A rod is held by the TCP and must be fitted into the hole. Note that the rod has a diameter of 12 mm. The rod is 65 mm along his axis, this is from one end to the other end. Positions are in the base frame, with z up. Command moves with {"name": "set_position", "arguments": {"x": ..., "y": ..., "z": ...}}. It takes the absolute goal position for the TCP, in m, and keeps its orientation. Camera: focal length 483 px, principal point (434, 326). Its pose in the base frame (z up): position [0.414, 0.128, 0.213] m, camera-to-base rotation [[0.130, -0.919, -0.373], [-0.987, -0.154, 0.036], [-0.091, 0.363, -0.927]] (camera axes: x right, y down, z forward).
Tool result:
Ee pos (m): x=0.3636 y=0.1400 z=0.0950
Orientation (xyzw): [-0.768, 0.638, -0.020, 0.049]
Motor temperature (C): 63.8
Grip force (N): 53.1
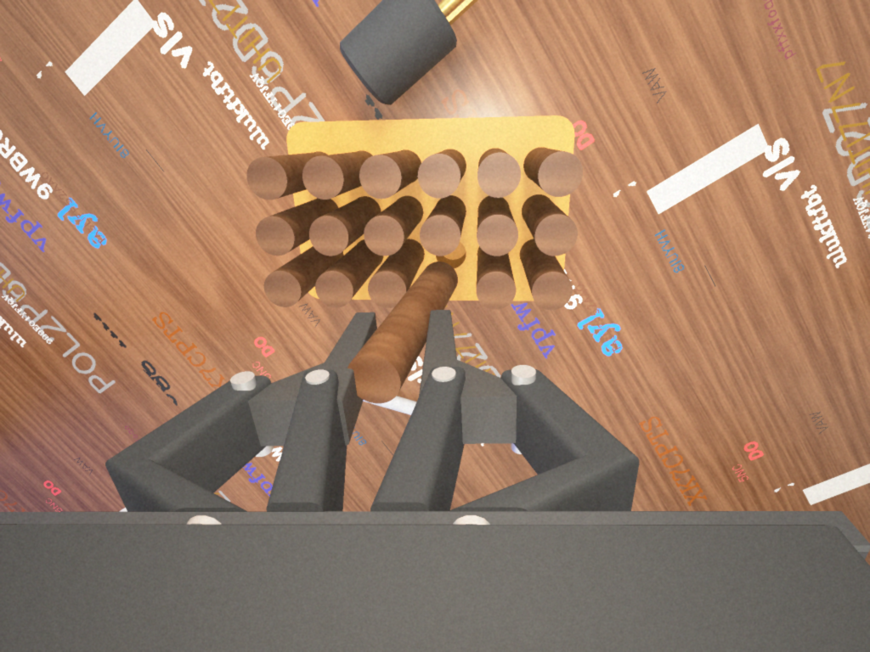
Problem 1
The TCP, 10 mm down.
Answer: {"name": "set_position", "arguments": {"x": 0.3636, "y": 0.1400, "z": 0.0850}}
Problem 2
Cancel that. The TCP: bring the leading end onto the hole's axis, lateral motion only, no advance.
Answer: {"name": "set_position", "arguments": {"x": 0.3639, "y": 0.1387, "z": 0.0950}}
